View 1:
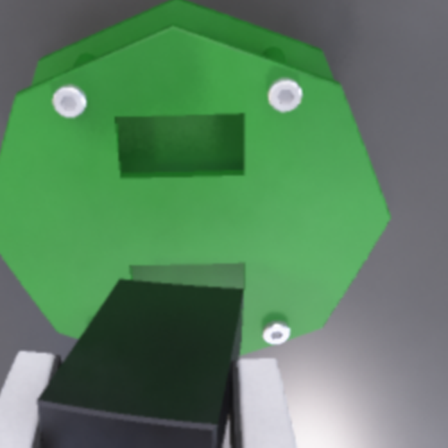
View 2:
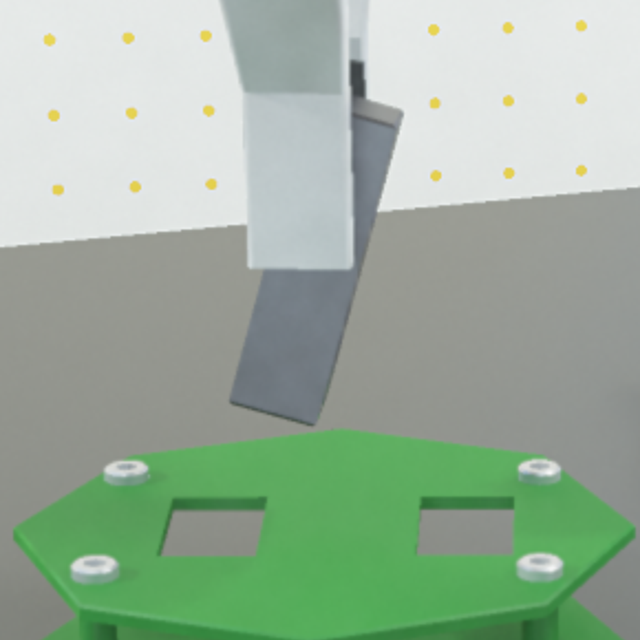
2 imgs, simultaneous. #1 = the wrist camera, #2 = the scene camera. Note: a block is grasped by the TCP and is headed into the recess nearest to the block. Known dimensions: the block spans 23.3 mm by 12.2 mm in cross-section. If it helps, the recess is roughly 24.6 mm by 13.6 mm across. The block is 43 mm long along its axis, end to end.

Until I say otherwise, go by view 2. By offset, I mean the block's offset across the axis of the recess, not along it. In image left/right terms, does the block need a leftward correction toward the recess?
Yes
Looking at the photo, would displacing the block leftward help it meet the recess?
Yes
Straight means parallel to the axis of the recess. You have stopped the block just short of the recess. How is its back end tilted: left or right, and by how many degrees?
Right, 16°
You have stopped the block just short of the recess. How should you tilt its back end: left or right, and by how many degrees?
Left, 16°
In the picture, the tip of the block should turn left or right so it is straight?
right
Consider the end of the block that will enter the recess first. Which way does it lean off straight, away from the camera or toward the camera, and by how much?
Toward the camera, 6°
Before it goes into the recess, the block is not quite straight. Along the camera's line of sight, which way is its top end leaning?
Away from the camera
